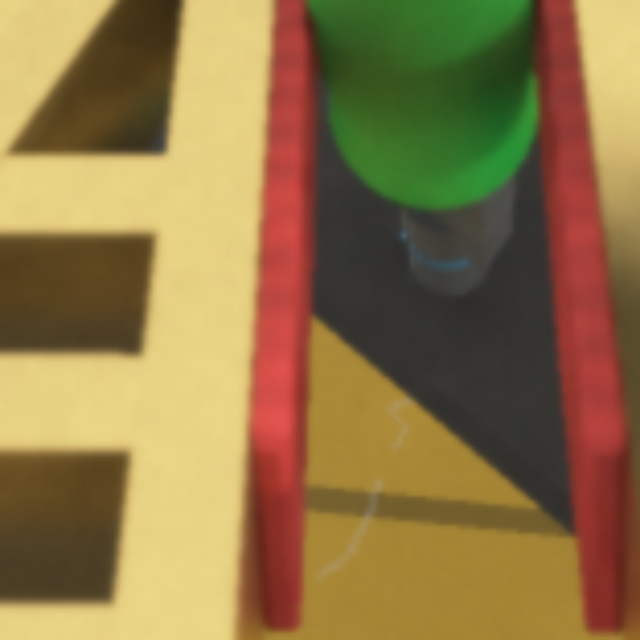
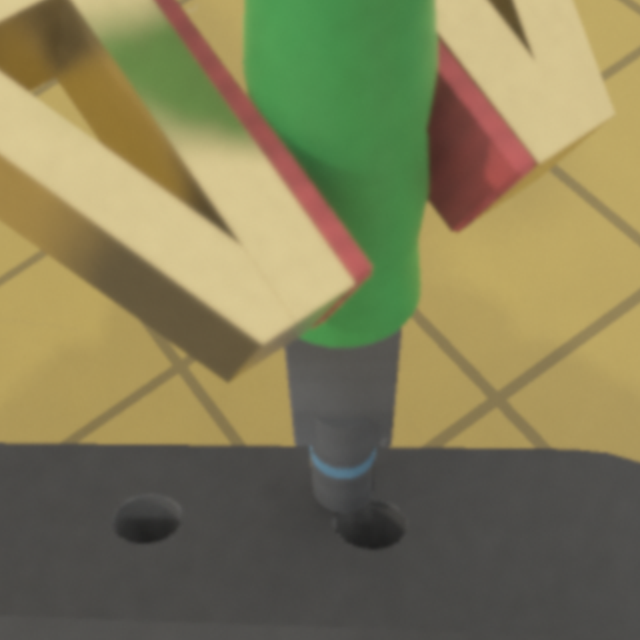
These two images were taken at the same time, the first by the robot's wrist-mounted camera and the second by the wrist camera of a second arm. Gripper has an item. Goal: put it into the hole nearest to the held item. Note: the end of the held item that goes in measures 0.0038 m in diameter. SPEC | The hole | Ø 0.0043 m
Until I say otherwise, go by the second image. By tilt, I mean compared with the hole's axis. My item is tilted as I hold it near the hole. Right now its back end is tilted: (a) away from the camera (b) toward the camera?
b

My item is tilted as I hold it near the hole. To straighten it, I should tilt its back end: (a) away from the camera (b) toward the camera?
a

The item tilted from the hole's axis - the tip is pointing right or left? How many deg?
0 degrees

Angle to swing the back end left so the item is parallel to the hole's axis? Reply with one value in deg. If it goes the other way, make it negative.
0

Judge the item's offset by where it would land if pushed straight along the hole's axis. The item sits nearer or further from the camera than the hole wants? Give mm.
Further, 2.4 mm.
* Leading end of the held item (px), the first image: [449, 251]
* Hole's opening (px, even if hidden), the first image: [454, 181]
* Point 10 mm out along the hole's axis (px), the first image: [399, 173]
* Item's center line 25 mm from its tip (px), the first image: [427, 50]
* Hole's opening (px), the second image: [370, 523]
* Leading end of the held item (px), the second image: [342, 486]
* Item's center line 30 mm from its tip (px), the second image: [339, 128]
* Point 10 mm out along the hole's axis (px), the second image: [371, 389]
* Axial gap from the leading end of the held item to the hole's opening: 0.7 mm
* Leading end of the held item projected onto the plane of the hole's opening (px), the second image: [342, 495]
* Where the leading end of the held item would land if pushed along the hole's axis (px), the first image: [453, 251]

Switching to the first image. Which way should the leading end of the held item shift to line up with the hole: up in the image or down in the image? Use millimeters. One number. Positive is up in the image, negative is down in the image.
2.9

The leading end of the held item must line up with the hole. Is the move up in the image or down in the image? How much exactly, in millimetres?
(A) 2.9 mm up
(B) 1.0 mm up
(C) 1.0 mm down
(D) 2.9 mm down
A

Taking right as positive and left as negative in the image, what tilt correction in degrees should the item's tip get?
11°

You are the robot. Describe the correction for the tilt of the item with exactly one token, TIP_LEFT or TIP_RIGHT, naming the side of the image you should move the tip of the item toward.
TIP_RIGHT
